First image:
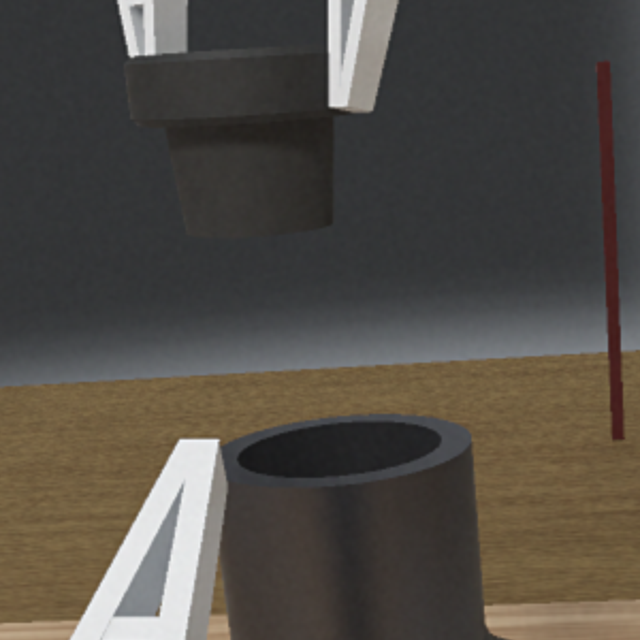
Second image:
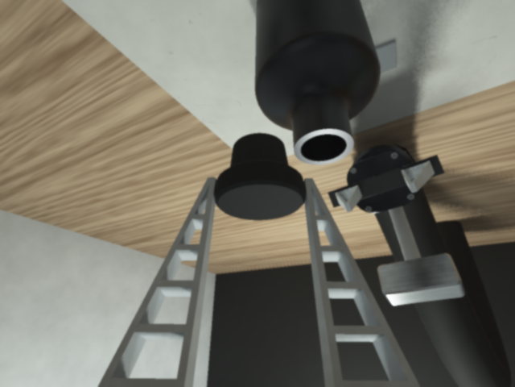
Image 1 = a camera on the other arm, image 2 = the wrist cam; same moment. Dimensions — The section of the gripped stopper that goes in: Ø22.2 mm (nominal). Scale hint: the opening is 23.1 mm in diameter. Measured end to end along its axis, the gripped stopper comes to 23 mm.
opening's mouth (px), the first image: (339, 447)
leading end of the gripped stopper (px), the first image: (260, 227)
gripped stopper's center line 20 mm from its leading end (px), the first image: (245, 75)
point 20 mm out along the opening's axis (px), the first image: (321, 269)
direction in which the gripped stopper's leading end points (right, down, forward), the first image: [0.06, 0.95, 0.32]
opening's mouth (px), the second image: (323, 148)
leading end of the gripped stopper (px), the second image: (258, 149)
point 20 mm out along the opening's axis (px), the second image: (327, 182)
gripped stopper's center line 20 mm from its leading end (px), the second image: (260, 196)
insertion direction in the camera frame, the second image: [0.01, -0.88, 0.48]
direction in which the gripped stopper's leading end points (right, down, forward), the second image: [-0.02, -0.88, 0.47]
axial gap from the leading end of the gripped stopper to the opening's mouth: 21.2 mm
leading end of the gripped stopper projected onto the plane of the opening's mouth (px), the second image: (259, 109)
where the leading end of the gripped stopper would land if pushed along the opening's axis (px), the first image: (278, 377)
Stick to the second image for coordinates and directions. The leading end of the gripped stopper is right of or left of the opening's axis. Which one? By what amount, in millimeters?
left, 27.9 mm
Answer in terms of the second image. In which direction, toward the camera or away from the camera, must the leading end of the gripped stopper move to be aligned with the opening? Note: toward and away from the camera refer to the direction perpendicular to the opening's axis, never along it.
away
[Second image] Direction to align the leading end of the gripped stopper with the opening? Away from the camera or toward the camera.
away
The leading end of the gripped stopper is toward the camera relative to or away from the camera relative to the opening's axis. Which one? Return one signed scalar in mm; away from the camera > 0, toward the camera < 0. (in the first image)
42.0
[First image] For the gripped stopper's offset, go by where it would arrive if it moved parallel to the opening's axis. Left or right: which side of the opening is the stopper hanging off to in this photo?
left
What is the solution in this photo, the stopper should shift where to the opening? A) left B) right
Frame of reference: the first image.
B
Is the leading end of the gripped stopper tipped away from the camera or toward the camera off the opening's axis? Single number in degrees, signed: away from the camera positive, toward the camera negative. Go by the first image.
1
